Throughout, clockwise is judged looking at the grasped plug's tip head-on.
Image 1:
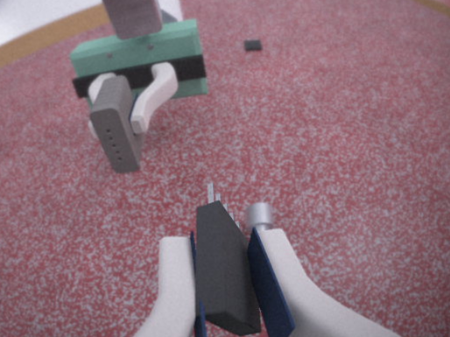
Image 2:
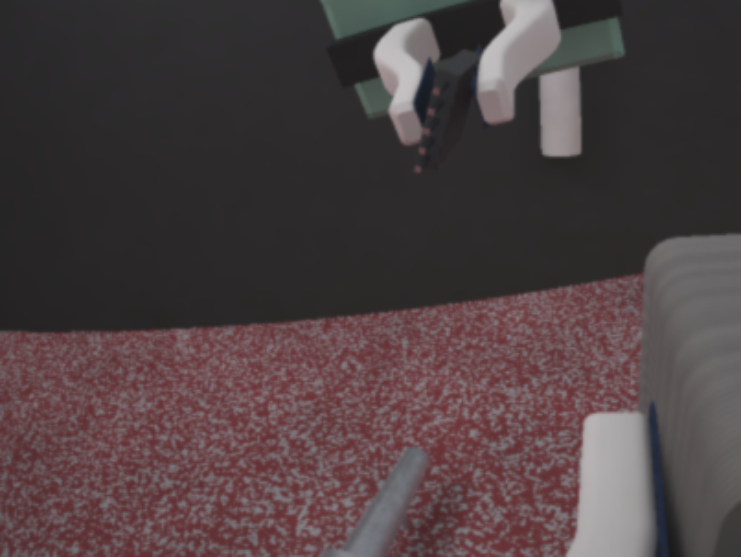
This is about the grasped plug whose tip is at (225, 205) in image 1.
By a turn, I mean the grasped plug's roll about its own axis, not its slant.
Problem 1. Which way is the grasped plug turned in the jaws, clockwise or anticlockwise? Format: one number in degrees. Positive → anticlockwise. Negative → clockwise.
-31

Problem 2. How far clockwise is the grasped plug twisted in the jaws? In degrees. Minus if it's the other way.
+31
